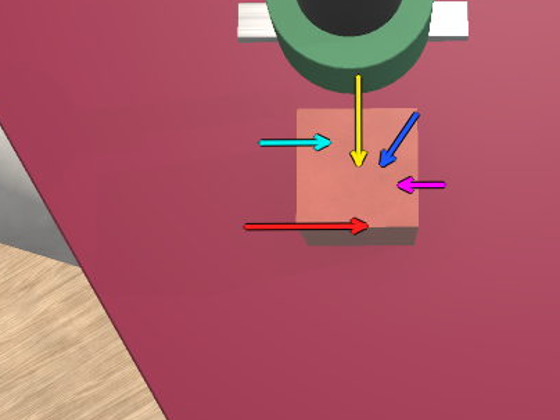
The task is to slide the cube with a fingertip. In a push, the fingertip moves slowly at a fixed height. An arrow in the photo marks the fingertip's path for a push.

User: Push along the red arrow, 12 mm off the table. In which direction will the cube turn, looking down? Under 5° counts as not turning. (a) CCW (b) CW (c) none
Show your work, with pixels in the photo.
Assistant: The push goes from [246, 226] to [364, 226].
In the photo, it goes mostly right.
The center of mass is at [359, 181]. Projected to the push's height, it's at [360, 189].
The push's line passes below the center of mass.
Pushing right, below the center of mass, turns it counterclockwise.
Answer: a
